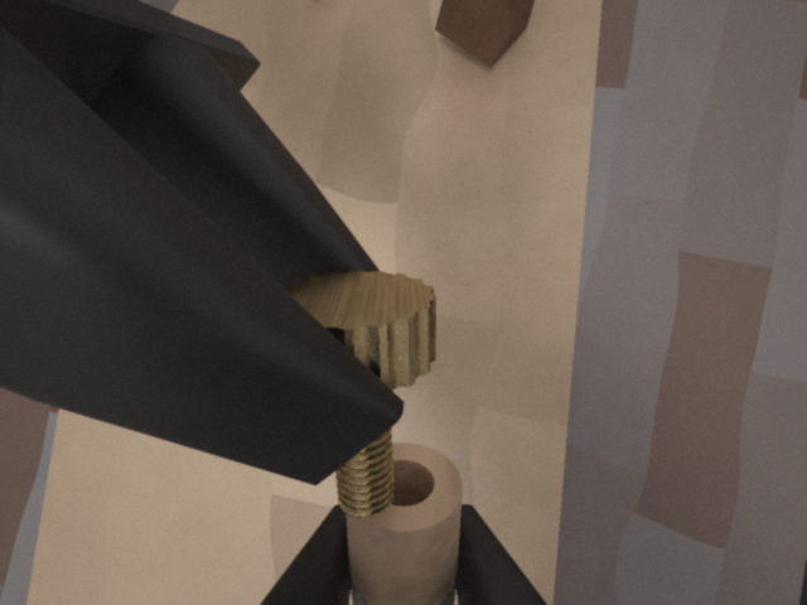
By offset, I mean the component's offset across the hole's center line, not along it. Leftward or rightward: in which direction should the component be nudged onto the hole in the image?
Rightward

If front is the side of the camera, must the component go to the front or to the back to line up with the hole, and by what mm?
To the back, 4.3 mm.

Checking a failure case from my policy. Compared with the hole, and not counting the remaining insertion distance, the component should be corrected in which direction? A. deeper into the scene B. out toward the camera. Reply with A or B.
A
